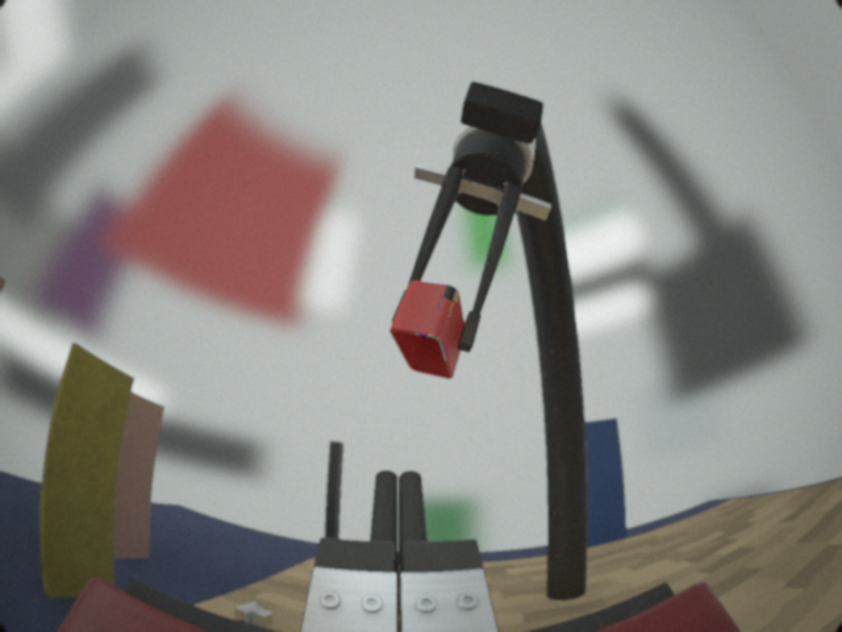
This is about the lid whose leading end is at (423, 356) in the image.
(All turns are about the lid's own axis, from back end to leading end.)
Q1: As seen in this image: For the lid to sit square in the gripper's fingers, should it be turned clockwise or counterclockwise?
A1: Clockwise

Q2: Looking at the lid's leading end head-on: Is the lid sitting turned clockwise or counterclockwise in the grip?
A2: Counterclockwise

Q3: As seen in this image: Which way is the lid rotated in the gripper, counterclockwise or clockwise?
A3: Counterclockwise

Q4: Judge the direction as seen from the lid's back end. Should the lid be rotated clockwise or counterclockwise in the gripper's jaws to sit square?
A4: Counterclockwise
